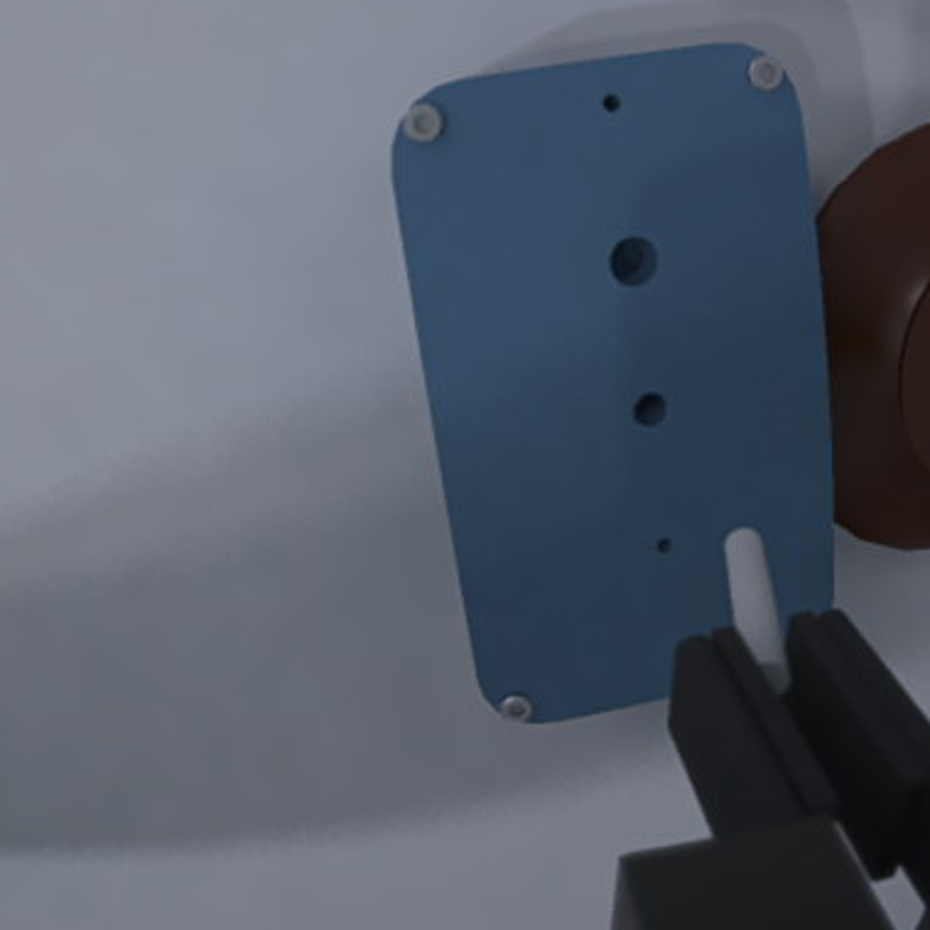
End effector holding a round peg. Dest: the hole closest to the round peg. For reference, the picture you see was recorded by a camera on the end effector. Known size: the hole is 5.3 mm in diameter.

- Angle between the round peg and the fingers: 17°
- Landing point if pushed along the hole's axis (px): [656, 443]
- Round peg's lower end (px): [743, 545]
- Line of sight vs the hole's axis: 24°
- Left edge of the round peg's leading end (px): [725, 544]
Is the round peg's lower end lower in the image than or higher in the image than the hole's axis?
Lower
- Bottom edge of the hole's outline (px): [650, 427]
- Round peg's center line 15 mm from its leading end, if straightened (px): [794, 605]
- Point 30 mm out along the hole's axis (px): [718, 483]
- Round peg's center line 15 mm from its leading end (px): [754, 608]
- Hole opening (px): [651, 411]
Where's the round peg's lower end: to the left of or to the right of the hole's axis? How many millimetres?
1.0 mm right
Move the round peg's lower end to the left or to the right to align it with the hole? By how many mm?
1.0 mm left
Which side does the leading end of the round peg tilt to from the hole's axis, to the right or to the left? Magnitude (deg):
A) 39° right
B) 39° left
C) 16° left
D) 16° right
D
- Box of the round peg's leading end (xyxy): [725, 528, 761, 561]
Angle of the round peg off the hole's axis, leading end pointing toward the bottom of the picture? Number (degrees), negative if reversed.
0
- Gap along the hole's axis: 37.0 mm
